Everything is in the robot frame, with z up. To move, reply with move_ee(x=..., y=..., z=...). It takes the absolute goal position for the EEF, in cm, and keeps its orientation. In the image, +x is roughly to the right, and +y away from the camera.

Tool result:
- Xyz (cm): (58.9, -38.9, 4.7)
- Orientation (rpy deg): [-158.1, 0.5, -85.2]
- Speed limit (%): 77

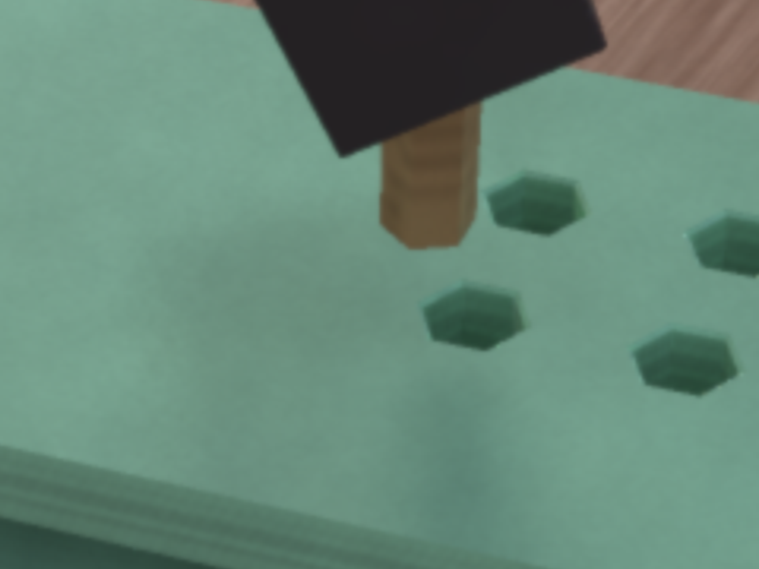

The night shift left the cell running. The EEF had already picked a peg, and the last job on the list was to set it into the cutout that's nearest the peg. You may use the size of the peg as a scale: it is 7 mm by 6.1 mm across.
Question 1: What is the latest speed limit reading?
77%

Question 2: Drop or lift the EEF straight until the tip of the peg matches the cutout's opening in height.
move_ee(x=58.9, y=-38.9, z=4.0)
